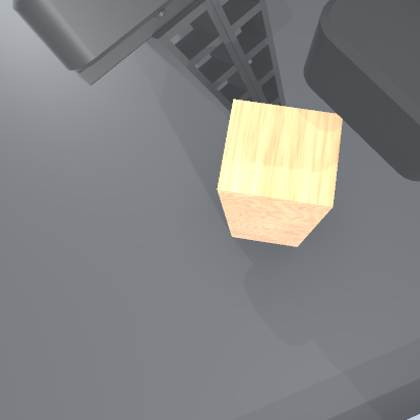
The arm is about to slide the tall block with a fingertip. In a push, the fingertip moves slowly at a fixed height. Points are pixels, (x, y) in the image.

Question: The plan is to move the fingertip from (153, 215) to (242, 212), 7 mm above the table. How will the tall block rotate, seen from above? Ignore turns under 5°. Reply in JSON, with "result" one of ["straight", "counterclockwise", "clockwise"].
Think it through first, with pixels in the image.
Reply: In the image, it goes mostly right.
The center of mass is at (273, 191). Projected to the push's height, it's at (269, 211).
The push's line passes through the center of mass.
Pushing right, through the center of mass, slides it with almost no turn.
Answer: {"result": "straight"}
